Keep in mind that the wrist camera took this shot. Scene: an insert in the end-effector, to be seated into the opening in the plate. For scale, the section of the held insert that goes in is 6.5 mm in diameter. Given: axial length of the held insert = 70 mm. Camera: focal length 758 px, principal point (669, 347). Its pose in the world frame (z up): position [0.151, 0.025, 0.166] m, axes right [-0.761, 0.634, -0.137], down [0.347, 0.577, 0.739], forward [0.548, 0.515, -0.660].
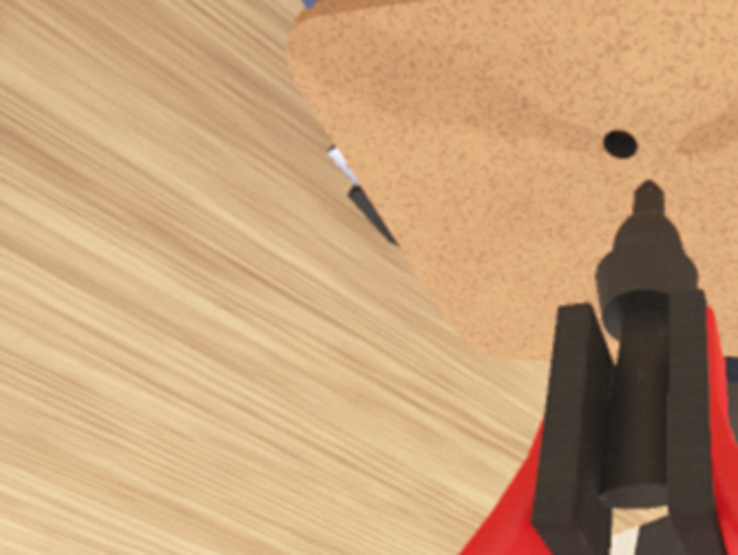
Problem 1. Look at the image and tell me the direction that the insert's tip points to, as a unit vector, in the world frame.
[0.08, -0.12, -0.99]
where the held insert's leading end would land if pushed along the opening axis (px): (653, 163)

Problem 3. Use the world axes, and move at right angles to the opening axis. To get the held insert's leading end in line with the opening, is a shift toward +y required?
no

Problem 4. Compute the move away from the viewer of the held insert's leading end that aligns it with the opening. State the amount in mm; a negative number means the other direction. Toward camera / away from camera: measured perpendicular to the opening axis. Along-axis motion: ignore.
-3

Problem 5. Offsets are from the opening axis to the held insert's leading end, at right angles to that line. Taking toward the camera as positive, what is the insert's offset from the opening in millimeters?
-3 mm
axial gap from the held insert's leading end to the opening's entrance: 7 mm
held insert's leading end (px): (649, 184)
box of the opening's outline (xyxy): [602, 129, 638, 159]
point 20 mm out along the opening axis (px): (603, 210)
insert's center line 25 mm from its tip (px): (647, 273)
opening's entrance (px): (620, 144)

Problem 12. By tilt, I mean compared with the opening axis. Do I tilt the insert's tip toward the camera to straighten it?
Yes.

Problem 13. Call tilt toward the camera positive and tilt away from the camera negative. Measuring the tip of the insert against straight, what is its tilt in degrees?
-3°
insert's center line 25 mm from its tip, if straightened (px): (630, 274)

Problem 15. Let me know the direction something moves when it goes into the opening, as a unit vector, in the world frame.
[-0.03, -0.06, -1.00]
